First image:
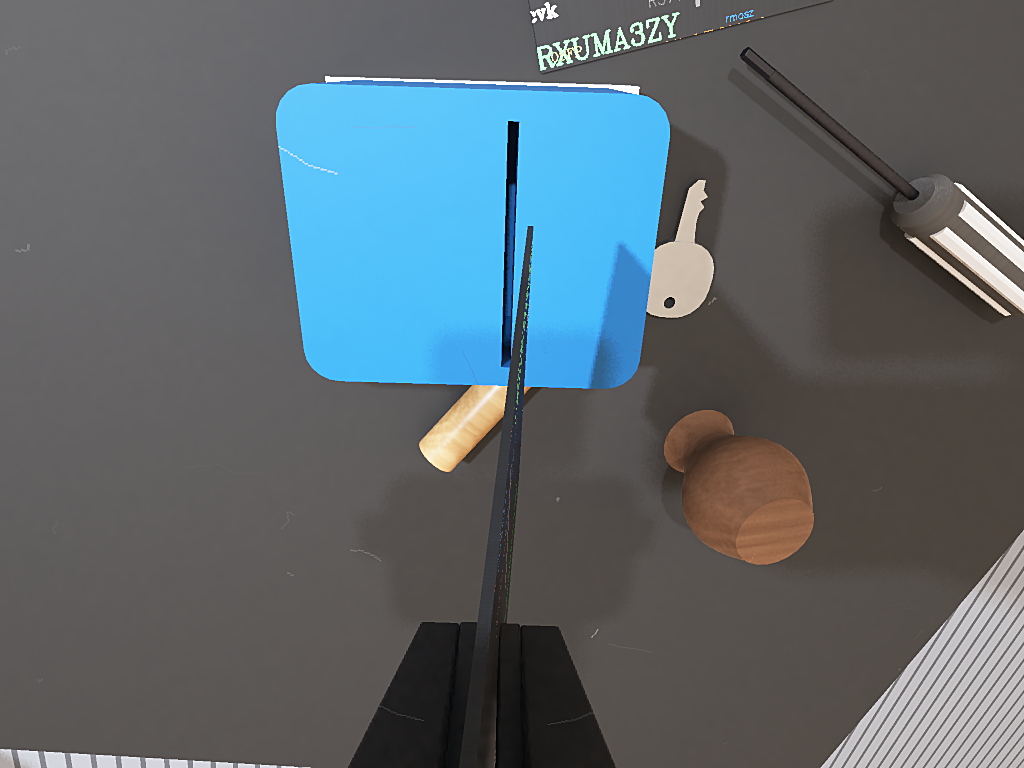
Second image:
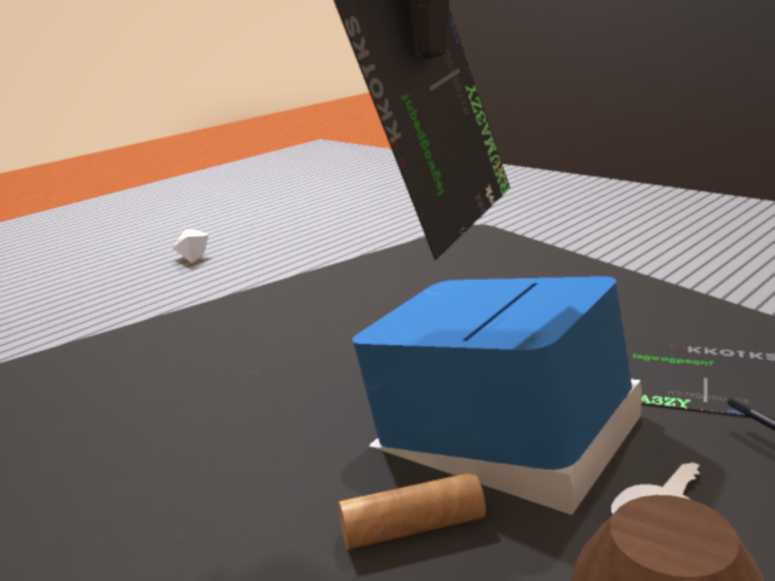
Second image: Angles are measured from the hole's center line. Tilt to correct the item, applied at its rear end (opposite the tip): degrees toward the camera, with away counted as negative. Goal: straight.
-6°
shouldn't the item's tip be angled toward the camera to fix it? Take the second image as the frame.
yes
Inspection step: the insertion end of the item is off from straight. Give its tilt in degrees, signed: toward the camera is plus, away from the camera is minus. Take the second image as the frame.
-6°
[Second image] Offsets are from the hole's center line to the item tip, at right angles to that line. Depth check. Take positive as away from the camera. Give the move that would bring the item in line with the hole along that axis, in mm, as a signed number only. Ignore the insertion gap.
+10.7
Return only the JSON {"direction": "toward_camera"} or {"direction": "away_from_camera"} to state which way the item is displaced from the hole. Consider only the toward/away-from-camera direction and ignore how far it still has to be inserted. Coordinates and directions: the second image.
{"direction": "toward_camera"}
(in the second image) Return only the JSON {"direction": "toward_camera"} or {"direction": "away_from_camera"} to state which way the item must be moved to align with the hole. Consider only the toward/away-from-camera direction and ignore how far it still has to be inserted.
{"direction": "away_from_camera"}
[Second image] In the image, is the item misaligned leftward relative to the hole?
Yes
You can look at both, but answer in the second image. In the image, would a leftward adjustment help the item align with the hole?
No
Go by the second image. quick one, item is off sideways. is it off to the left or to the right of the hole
to the left
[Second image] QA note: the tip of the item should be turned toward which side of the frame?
Left
